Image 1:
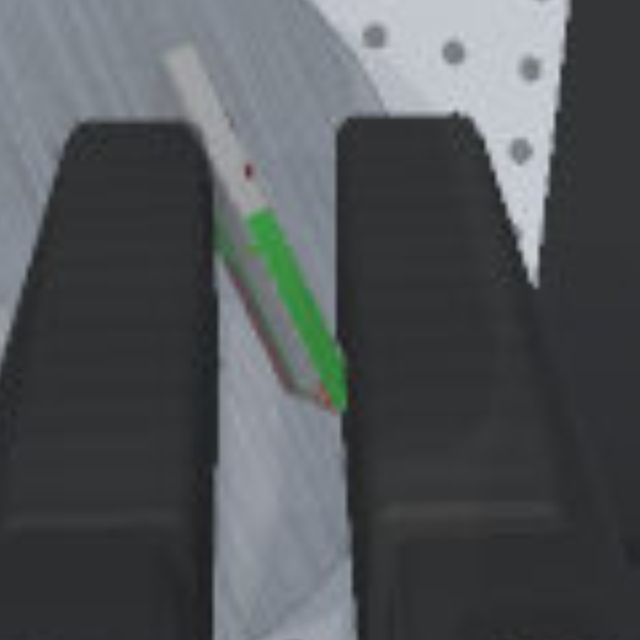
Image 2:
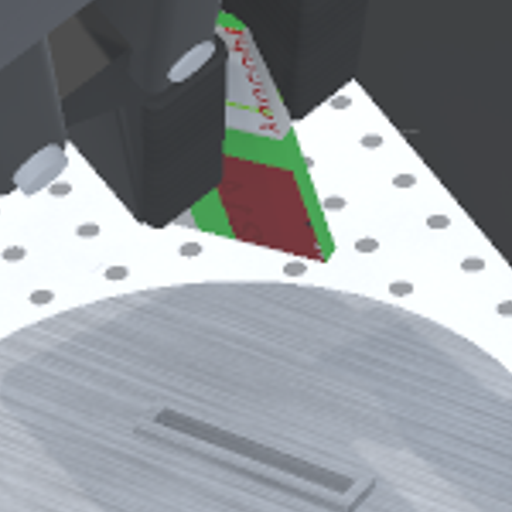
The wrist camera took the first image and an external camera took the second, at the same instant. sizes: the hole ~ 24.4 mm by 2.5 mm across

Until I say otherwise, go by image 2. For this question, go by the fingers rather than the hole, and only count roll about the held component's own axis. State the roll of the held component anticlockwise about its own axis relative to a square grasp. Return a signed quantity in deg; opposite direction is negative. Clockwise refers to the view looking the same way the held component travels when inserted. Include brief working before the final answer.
Across its leading end, its midline runs from (226, 239) to (237, 224)
Square in the fingers, that would run from (223, 237) to (240, 225)
So it's rolled about 25° anticlockwise
Answer: 25
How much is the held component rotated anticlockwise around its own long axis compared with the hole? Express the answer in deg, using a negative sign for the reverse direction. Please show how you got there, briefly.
Across its leading end, its midline runs from (226, 239) to (237, 224)
Matched to the hole, that would run from (226, 238) to (237, 224)
So it's rolled about 1° anticlockwise
Answer: 1
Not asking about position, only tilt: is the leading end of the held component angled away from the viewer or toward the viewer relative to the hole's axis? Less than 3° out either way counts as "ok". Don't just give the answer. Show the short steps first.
If it were straight, the held component would be seen about 53° from end-on
It's seen about 47° from end-on
Its tail end leans 53 - 47 = 6° toward the viewer, so its leading end points away from the viewer
Answer: Away
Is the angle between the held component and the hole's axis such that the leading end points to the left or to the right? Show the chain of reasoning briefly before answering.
Leading end at (231, 231)
10 mm back along its center line: (205, 163)
If it were straight, that would be at (224, 151)
The difference has a component of 19.9 px to the left
At about 10.11 px/mm, that's 19.9 / 10.11 = 2.0 mm
Its tail end leans asin(2.0 / 10) = 12° that way, so its leading end points to the right
Answer: Right
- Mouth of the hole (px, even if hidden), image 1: (135, 256)
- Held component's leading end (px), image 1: (228, 244)
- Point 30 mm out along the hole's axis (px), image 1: (232, 242)
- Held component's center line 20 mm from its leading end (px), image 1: (247, 234)
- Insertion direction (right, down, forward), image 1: [-0.34, 0.09, 0.94]
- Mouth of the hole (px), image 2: (252, 450)
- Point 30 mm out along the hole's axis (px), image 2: (232, 225)
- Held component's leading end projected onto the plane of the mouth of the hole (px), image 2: (251, 451)
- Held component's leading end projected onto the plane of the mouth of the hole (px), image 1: (134, 257)
